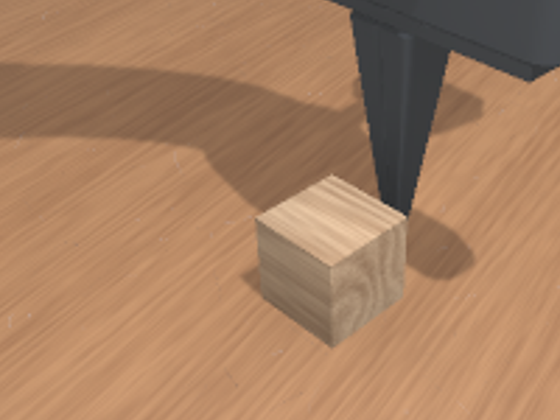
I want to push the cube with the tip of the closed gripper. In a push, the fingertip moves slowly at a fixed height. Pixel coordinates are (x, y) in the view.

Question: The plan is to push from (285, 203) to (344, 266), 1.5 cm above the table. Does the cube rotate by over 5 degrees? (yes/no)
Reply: yes
